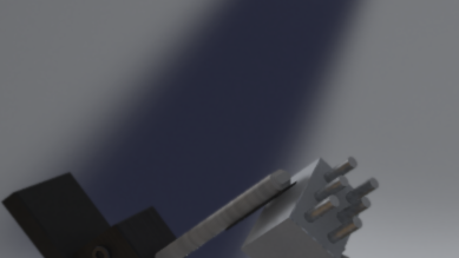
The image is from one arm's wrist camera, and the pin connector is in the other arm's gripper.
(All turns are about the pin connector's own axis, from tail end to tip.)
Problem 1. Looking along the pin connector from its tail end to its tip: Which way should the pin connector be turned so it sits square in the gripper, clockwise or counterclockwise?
Counterclockwise
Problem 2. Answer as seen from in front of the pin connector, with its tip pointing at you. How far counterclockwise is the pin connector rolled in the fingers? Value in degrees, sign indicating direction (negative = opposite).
+19
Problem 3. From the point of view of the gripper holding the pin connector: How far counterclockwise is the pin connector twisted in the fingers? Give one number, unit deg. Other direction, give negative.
-19
